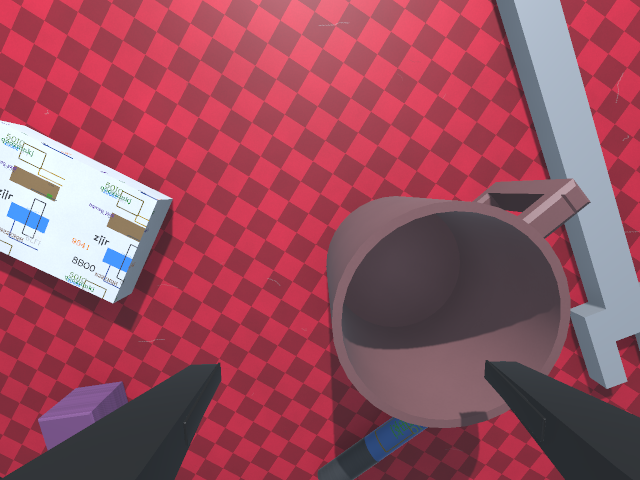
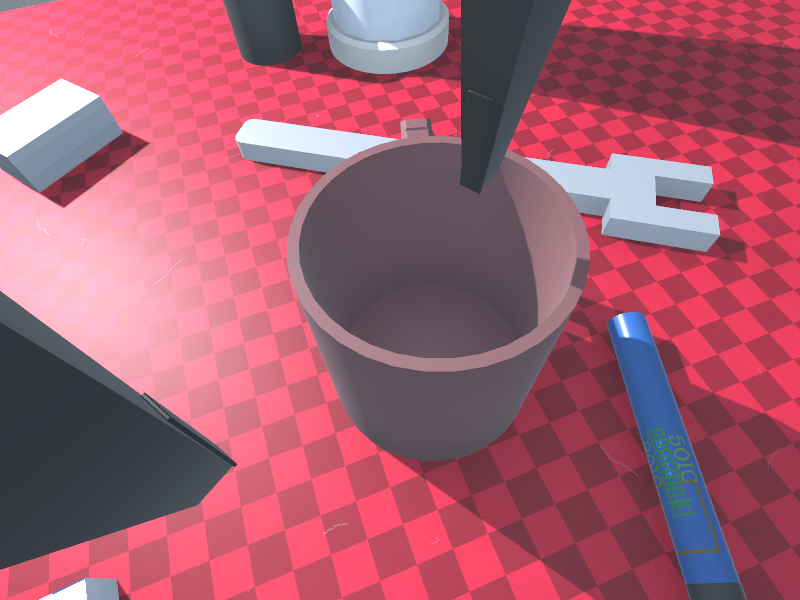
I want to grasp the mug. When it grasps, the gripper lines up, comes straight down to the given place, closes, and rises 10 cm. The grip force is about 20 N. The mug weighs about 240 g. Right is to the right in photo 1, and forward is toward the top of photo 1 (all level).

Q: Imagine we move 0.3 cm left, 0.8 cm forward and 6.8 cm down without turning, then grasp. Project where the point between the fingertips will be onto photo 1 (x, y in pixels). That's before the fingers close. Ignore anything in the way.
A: (334, 282)

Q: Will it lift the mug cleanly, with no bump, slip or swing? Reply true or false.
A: true

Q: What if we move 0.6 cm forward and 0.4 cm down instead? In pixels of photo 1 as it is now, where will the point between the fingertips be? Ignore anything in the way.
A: (351, 346)

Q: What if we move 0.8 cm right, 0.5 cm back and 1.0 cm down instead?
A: (373, 368)
